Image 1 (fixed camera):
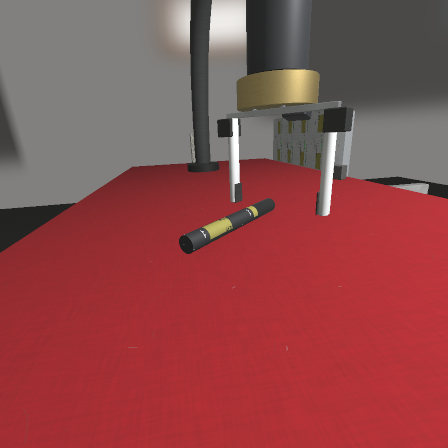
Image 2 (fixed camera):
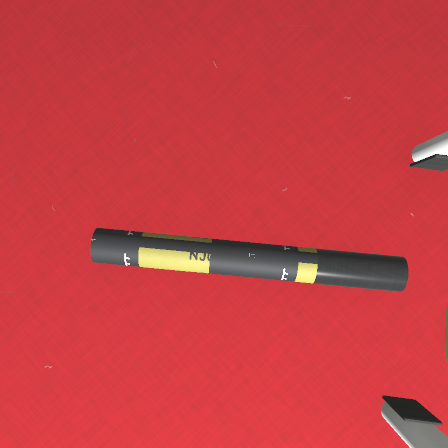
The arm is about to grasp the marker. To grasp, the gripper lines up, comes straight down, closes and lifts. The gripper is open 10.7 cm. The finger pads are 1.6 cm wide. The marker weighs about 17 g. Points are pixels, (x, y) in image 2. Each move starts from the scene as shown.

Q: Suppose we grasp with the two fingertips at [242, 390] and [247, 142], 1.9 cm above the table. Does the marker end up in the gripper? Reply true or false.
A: false

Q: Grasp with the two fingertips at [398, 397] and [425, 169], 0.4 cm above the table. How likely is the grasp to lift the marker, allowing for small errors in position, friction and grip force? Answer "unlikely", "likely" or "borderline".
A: borderline

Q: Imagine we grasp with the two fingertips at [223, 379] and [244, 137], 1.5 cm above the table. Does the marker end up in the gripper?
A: No.

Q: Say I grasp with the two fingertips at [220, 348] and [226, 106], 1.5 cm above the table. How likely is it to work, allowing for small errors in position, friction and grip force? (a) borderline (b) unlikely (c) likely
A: b
